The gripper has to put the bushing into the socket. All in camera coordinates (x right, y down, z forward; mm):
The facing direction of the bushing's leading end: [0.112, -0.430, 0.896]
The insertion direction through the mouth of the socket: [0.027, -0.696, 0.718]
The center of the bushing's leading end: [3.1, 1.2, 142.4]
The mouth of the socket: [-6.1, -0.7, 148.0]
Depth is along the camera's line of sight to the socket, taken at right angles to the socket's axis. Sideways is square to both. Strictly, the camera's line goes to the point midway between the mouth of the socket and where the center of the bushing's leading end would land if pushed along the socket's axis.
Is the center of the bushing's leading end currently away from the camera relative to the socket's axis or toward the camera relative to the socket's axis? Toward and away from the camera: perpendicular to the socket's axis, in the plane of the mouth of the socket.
Toward
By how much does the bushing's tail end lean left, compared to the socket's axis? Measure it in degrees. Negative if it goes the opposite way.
6
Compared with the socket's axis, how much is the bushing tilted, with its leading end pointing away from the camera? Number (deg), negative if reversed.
18
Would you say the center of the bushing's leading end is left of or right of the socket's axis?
Right
